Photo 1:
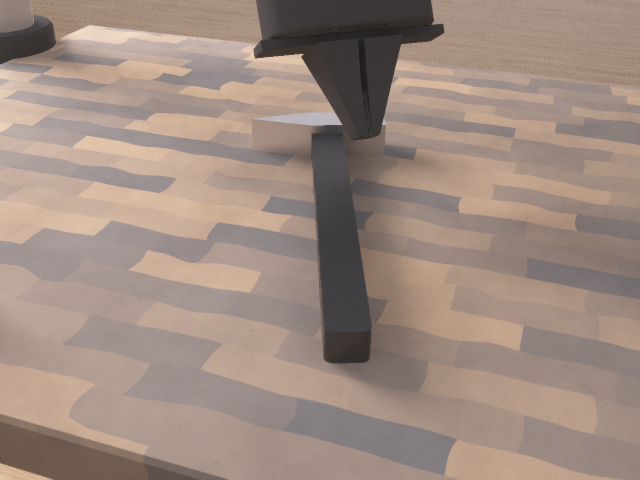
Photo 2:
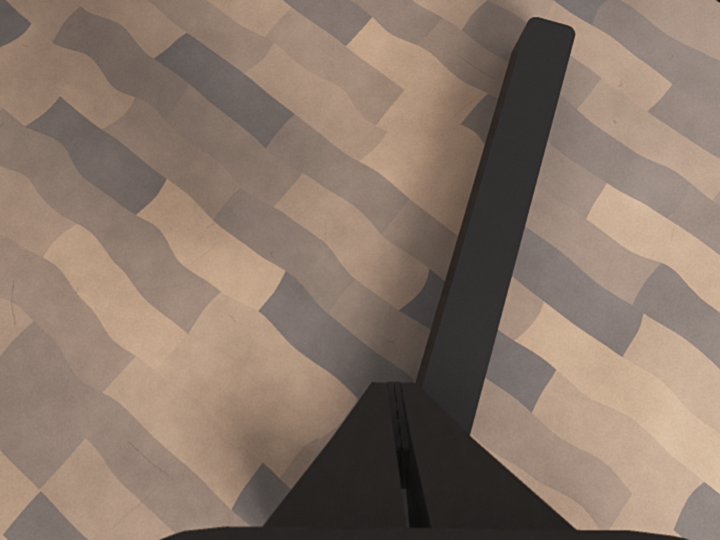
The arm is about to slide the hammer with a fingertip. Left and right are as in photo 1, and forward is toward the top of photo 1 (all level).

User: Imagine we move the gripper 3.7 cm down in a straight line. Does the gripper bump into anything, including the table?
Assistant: Yes.
